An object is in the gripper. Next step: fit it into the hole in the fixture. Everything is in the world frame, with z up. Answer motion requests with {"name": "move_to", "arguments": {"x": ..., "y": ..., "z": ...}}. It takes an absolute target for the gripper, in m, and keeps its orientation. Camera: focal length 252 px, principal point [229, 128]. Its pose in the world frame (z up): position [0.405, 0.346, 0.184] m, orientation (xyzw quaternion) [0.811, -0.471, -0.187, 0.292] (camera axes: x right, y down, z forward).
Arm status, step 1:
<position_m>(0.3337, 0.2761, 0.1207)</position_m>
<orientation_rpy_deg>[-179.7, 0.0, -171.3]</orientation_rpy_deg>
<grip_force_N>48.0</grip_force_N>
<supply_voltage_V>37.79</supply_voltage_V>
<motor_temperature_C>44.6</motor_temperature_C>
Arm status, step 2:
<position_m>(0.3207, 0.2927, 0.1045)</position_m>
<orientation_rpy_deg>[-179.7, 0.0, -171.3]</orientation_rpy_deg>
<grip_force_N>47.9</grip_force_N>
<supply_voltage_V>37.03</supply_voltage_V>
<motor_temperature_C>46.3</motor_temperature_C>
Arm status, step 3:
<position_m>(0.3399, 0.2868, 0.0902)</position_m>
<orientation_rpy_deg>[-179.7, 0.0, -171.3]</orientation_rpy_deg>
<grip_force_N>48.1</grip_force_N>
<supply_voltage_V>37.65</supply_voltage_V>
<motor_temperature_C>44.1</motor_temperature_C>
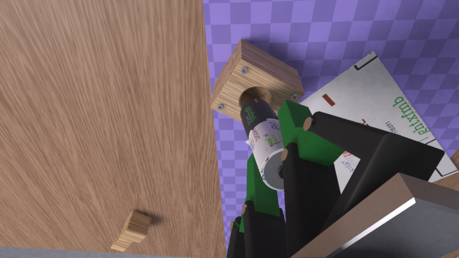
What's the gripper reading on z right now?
0.0902
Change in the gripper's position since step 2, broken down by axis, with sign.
(0.0192, -0.0059, -0.0143)
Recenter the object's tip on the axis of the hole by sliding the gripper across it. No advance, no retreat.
{"name": "move_to", "arguments": {"x": 0.3401, "y": 0.2856, "z": 0.0902}}
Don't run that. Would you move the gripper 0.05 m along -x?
{"name": "move_to", "arguments": {"x": 0.2899, "y": 0.2868, "z": 0.0902}}
